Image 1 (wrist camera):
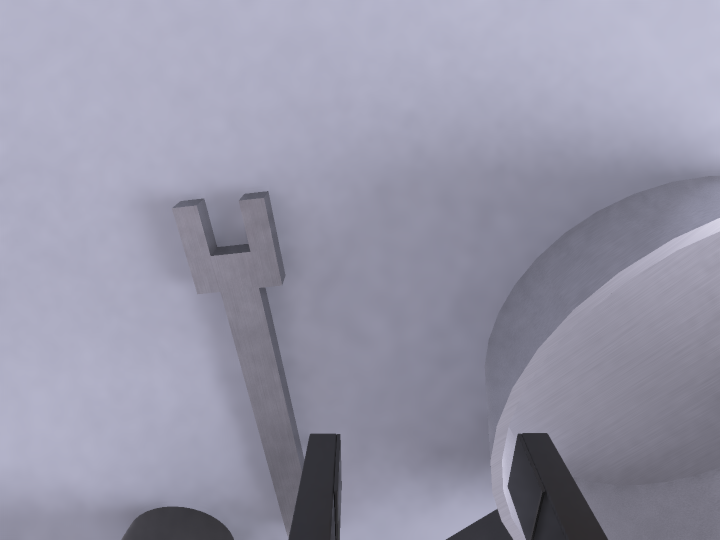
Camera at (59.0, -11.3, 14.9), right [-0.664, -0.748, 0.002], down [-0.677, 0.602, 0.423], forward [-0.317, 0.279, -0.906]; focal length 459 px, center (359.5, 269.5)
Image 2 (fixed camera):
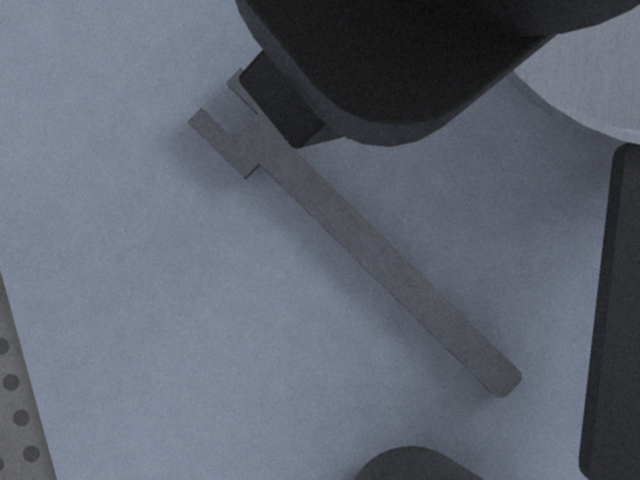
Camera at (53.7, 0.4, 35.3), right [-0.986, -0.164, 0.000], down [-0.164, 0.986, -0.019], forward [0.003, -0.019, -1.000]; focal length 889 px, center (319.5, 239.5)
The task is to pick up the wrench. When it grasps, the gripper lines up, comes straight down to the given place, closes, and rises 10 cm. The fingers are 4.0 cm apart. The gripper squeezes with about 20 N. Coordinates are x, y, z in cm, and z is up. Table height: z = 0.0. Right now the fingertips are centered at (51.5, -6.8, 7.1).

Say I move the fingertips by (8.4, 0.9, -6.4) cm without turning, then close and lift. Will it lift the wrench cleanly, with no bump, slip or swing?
No.
